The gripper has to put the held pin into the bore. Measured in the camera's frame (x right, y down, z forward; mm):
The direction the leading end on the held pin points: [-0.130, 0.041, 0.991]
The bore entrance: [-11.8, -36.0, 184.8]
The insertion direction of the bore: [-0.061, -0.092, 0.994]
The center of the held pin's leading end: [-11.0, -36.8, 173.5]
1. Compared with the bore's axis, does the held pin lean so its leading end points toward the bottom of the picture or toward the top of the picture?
Down
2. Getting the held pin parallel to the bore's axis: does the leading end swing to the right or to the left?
Right
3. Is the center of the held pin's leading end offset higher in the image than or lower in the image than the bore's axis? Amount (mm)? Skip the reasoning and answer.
Higher, 1.8 mm
